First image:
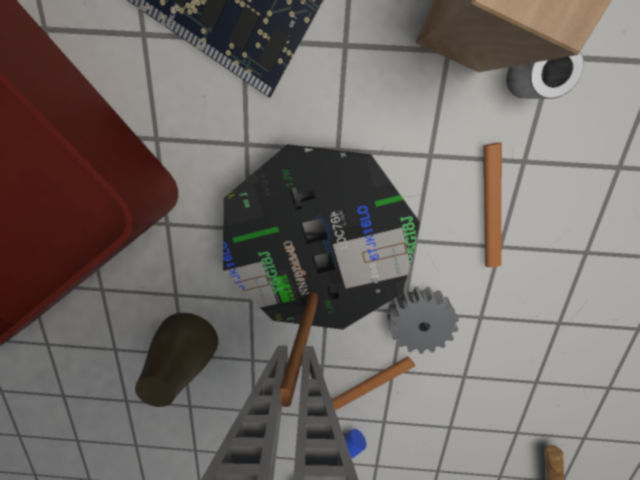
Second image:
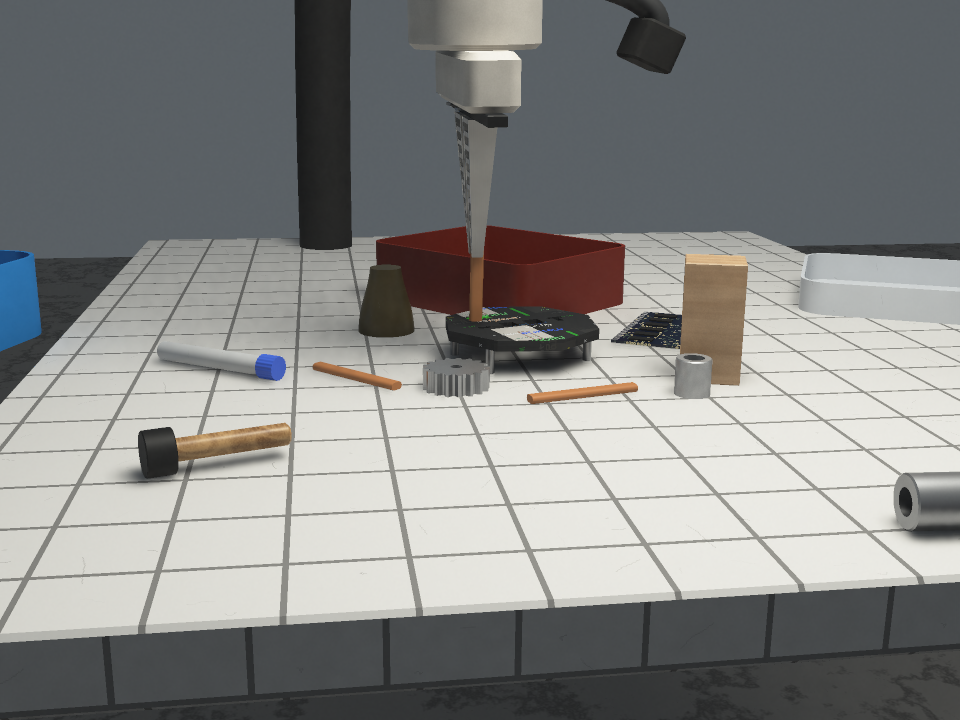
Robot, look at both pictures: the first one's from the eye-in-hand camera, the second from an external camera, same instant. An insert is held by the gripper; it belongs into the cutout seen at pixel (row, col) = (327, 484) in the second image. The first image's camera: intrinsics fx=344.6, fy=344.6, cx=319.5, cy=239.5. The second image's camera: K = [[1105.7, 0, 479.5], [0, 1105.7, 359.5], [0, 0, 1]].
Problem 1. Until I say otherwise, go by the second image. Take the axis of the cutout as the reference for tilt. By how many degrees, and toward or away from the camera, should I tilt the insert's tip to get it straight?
5 degrees, away from the camera.
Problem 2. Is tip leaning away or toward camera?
toward
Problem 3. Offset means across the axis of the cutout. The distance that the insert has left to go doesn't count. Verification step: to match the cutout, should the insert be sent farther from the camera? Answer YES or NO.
NO
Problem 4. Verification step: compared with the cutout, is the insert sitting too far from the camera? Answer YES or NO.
YES
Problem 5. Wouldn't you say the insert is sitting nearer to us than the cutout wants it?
No
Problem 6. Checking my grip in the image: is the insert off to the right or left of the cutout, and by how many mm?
Left, 5.0 mm
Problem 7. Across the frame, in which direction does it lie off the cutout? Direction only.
left
